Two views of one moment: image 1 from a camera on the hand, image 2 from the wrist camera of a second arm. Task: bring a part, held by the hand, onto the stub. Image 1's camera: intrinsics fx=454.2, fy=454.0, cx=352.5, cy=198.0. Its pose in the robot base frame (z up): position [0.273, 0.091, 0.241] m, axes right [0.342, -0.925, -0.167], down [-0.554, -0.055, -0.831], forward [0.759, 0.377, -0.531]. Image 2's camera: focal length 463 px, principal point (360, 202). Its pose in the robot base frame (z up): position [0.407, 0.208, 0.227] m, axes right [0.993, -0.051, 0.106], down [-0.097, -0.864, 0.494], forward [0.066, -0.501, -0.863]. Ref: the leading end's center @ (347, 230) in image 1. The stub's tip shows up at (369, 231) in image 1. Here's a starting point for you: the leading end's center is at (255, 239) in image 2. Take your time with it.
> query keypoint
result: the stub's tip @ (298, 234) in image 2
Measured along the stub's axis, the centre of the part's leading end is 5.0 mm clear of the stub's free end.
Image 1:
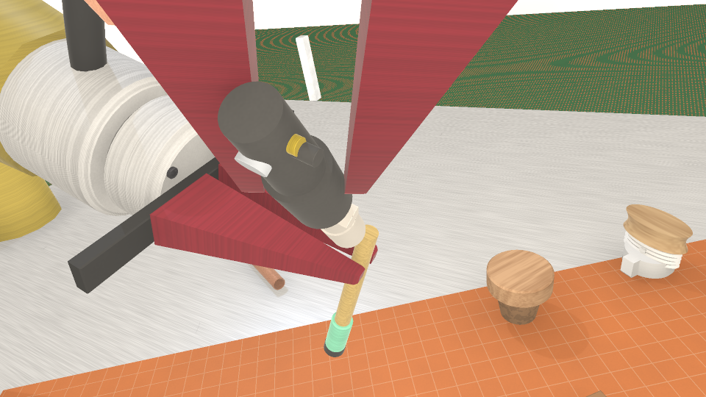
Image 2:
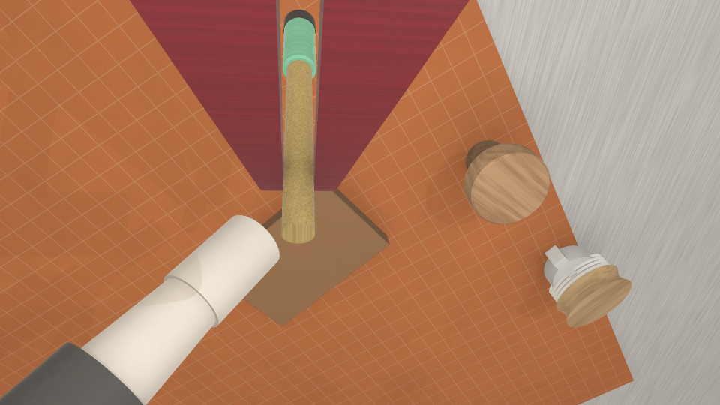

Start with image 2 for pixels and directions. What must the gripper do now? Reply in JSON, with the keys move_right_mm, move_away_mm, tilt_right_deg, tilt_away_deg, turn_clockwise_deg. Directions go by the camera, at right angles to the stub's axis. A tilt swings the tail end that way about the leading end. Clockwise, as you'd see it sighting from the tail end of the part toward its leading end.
{"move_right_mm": 9.2, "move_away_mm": 5.0, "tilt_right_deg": 36, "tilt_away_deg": 4, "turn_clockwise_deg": 0}
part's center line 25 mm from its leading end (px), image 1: (331, 209)
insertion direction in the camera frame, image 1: [-0.18, 0.72, 0.67]
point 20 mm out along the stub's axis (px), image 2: (297, 316)
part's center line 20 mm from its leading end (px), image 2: (183, 309)
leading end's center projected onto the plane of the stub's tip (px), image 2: (256, 219)
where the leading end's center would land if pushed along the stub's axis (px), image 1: (345, 239)
